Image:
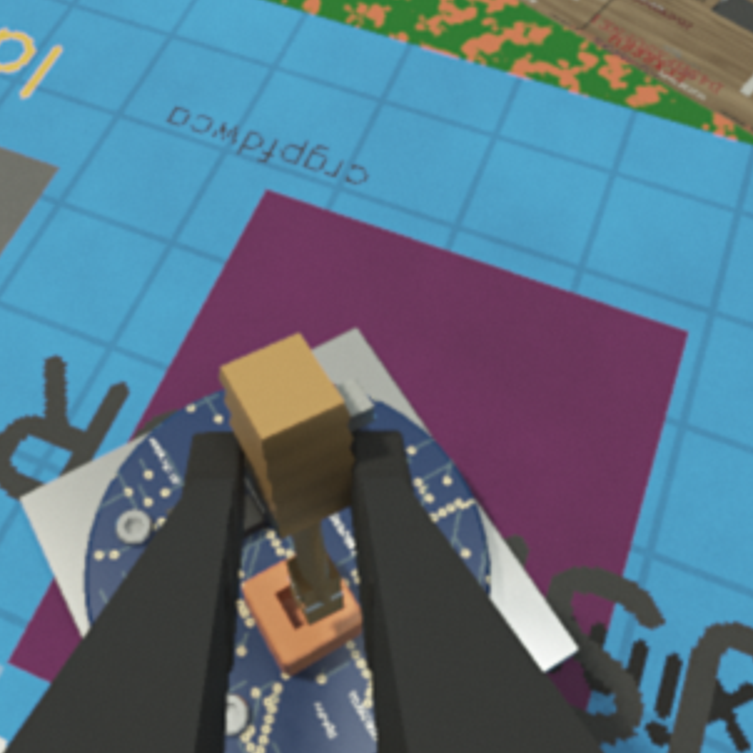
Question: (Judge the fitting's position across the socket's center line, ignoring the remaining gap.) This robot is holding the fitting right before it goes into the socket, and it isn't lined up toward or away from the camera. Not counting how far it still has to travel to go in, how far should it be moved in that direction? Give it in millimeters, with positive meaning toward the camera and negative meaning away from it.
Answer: -3.6 mm

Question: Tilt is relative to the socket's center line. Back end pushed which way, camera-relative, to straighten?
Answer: Toward the camera.

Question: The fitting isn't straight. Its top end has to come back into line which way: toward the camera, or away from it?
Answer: toward

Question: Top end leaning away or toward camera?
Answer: away

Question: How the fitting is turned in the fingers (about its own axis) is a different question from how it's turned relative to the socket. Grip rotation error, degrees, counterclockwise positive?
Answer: +25°

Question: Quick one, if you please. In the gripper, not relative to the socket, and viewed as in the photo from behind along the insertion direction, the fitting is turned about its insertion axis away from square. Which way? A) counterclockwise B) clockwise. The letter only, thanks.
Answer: A

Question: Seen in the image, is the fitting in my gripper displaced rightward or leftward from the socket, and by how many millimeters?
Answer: Rightward, 2.4 mm

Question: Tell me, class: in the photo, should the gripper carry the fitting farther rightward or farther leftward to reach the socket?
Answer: It should carry it farther leftward.

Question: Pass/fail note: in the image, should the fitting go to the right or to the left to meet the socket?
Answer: To the left

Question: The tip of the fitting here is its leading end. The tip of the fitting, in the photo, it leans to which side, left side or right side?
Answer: right
